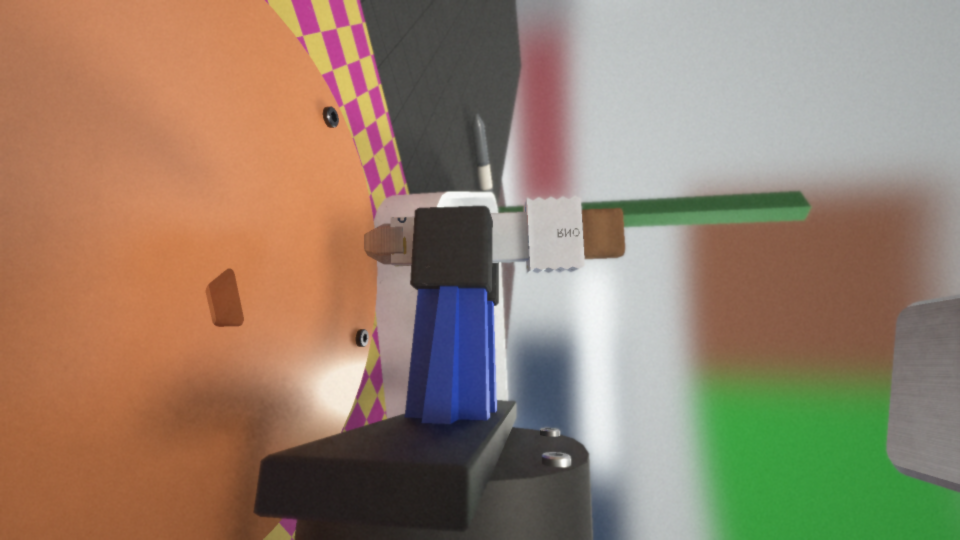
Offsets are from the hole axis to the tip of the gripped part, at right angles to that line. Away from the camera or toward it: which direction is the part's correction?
Toward the camera.
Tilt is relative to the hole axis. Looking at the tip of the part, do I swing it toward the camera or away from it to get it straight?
Away
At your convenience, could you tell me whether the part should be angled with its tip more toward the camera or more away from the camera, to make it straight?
Away
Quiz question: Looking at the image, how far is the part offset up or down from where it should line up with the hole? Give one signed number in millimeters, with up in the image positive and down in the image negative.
+11.9 mm
